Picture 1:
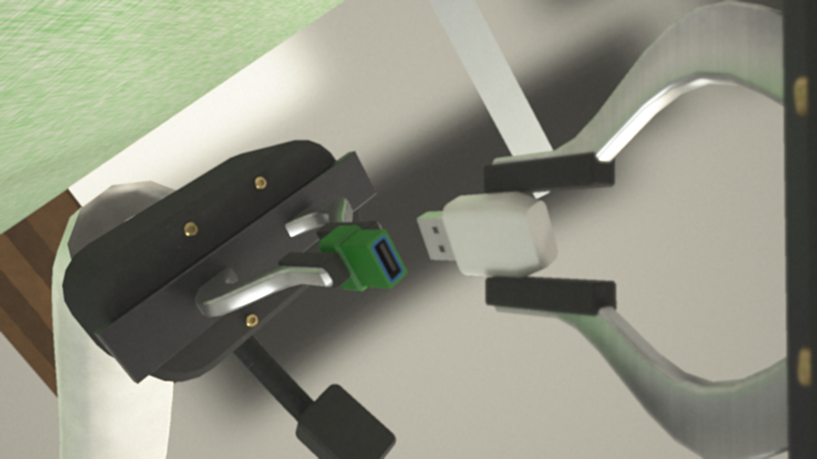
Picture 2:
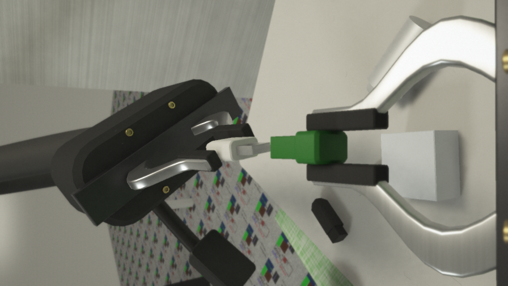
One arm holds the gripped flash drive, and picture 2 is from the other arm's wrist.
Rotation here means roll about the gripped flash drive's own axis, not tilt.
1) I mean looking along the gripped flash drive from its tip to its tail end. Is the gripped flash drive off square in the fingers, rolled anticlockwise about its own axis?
No

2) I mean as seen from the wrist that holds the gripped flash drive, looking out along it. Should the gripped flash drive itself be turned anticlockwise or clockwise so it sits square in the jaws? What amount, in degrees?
Clockwise, 25 degrees

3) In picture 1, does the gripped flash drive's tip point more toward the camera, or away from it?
Away
